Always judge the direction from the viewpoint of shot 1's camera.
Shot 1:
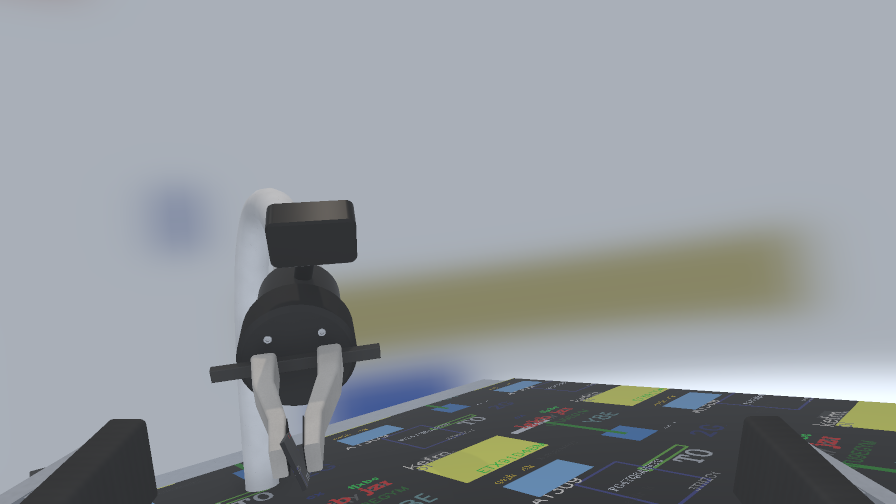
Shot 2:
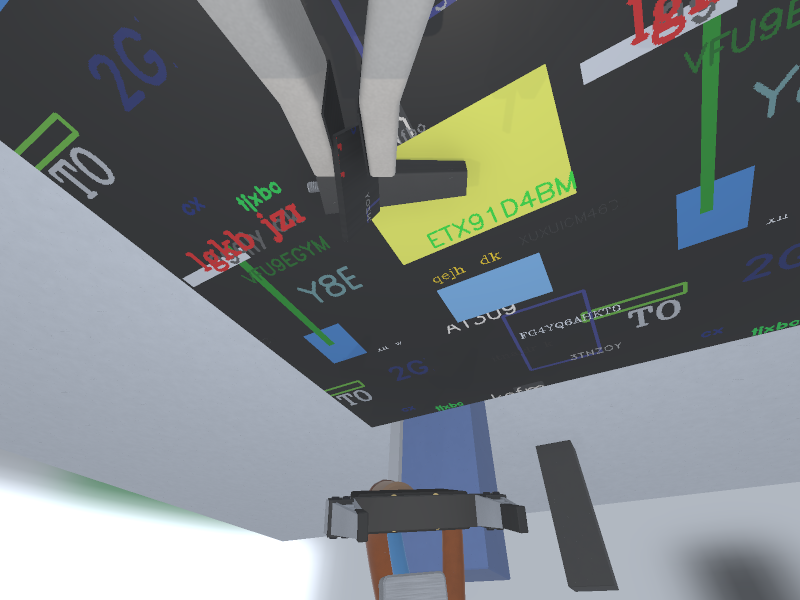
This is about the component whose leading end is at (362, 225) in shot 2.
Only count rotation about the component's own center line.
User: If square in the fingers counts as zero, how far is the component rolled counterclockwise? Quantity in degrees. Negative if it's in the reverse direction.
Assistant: 21
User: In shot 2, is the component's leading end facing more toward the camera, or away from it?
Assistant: Away
